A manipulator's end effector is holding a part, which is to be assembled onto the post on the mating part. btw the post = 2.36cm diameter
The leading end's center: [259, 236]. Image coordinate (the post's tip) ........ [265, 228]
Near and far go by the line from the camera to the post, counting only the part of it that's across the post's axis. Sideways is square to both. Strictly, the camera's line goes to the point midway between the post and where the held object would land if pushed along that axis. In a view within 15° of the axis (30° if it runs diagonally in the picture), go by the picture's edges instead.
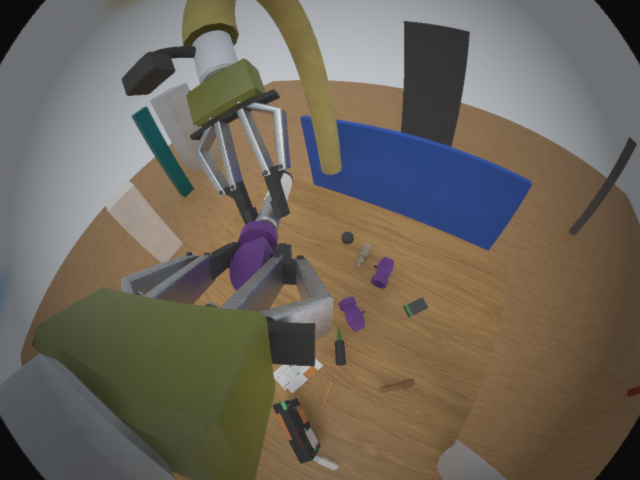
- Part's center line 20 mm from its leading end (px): [256, 251]

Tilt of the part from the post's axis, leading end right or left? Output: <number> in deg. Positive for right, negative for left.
-6
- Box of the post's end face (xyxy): [255, 219, 275, 236]
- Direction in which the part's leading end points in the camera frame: [-0.09, -0.61, 0.78]
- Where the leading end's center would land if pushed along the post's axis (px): [262, 228]
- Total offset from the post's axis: 3 mm
